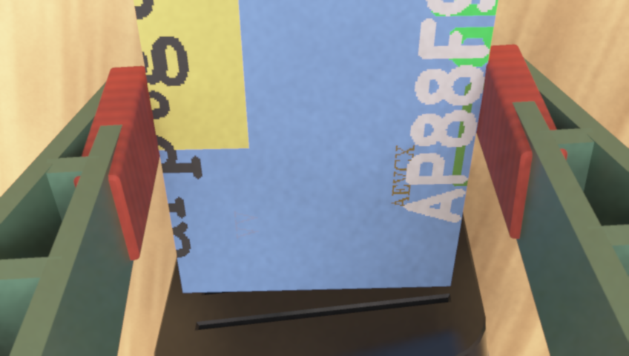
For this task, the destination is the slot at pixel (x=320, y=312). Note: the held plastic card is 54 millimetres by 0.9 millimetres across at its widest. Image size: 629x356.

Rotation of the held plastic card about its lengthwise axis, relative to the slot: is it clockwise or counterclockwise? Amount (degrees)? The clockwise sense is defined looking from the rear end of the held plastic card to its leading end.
2° counterclockwise
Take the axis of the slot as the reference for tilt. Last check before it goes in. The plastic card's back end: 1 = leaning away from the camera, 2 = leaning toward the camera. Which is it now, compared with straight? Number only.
2
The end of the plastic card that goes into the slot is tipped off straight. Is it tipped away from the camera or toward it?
away
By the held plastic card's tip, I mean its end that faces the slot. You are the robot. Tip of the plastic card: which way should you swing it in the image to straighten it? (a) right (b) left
a
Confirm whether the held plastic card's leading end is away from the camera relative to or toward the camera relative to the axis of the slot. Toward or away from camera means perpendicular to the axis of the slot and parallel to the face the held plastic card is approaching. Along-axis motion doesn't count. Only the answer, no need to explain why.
toward
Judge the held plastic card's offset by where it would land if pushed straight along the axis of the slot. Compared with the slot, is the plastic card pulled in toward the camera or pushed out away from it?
Pulled in
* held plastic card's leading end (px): (317, 288)
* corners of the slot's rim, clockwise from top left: (202, 323), (443, 295), (444, 300), (201, 328)
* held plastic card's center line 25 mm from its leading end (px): (317, 197)
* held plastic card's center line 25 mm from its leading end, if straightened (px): (294, 190)
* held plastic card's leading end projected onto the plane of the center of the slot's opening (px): (326, 326)
